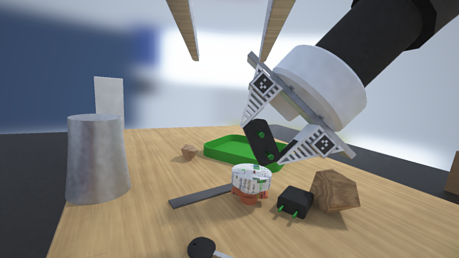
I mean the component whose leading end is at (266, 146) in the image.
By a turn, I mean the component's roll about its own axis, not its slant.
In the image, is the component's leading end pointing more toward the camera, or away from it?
Toward
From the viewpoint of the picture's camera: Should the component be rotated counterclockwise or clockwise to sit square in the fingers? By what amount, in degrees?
Counterclockwise, 22 degrees
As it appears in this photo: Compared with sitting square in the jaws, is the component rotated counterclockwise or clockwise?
Clockwise
